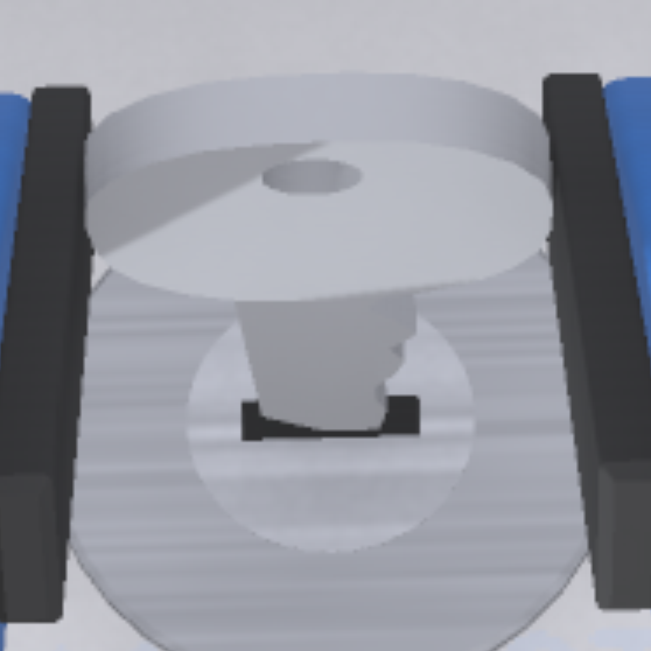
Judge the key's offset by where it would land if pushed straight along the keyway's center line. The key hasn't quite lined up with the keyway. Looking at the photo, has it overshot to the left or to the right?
It has overshot to the right.
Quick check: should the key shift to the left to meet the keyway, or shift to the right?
It should shift to the left.
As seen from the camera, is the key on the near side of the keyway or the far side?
near
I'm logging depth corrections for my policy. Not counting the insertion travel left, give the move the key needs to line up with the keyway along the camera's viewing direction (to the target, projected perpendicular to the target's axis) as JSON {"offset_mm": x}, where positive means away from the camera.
{"offset_mm": 1}
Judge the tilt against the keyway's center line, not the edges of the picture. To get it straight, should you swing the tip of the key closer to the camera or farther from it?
closer
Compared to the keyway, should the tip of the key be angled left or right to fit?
Left.
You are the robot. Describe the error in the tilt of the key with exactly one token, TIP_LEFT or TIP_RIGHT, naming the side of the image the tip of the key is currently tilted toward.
TIP_RIGHT
